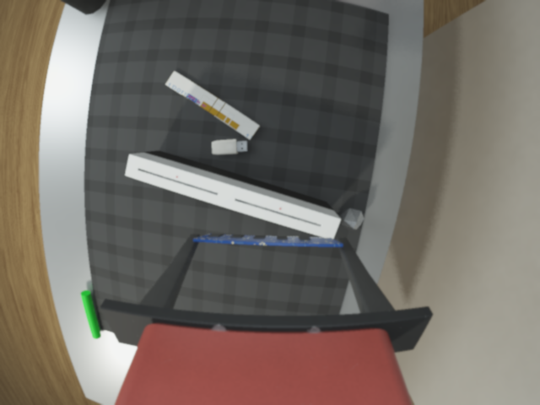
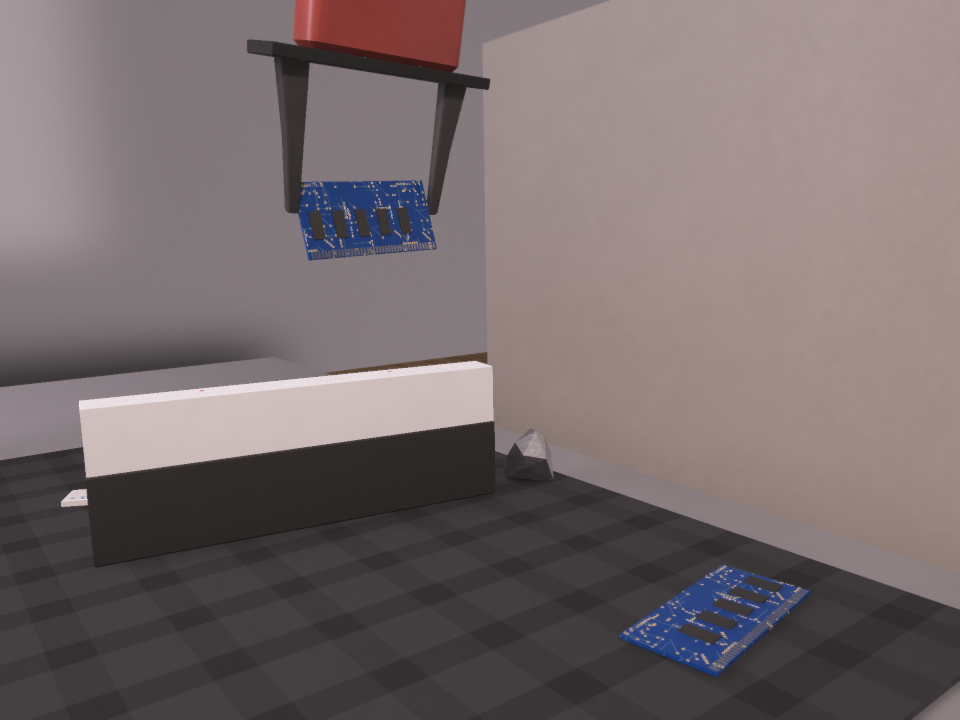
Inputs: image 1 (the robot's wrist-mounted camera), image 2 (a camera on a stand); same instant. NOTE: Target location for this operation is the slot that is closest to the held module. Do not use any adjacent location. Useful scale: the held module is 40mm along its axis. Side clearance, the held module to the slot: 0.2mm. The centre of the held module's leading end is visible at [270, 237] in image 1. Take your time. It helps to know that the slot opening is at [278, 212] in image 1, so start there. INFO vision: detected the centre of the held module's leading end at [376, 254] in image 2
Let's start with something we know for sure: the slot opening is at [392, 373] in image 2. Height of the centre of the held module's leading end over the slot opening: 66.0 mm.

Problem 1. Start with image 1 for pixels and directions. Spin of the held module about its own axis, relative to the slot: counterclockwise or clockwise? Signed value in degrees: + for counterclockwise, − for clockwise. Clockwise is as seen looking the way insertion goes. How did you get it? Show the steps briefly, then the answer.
Across its leading end, its midline runs from [213, 234] to [327, 238]
Matched to the slot, that would run from [216, 219] to [324, 254]
So it's rolled about 16° counterclockwise
Answer: +16
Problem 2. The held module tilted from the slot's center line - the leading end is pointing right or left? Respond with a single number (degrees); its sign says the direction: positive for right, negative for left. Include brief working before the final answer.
Leading end at [270, 237]
30 mm back along its center line: [267, 241]
If it were straight, that would be at [269, 254]
The difference has a component of 1.7 px left
At about 1.72 px/mm, that's 1.7 / 1.72 = 1.0 mm
Its back end leans asin(1.0 / 30) = 2° that way, so its leading end points right
Answer: +2
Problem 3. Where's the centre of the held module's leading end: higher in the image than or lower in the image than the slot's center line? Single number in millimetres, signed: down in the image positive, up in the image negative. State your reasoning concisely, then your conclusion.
Leading end at [270, 237], slot at [278, 212]
Gap along the axis ≈ 66.0 mm
Pushed straight in, it lands at [270, 212]
Its miss has a component of 0.0 px up in the image
Scale that way ≈ 1.05 px/mm
Offset = 0.0 / 1.05 = 0.0 mm
Answer: 0.0
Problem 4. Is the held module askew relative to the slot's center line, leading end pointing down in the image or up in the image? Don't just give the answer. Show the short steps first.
Leading end at [270, 237]
30 mm back along its center line: [267, 241]
If it were straight, that would be at [269, 254]
The difference has a component of 11.9 px up in the image
At about 1.59 px/mm, that's 11.9 / 1.59 = 7.5 mm
Its back end leans asin(7.5 / 30) = 14° that way, so its leading end points down in the image
Answer: Down
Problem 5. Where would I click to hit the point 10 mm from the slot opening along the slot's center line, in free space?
[279, 215]
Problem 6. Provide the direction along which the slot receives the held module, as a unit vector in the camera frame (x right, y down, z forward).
[0.01, -0.22, 0.98]
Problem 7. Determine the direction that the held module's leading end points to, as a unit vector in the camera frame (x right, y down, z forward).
[0.04, 0.03, 1.00]
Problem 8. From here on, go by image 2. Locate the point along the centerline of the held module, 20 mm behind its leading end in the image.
[368, 217]
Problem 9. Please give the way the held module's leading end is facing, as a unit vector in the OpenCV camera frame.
[0.21, 0.98, 0.00]
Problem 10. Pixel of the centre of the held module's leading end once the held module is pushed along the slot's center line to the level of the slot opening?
[381, 374]
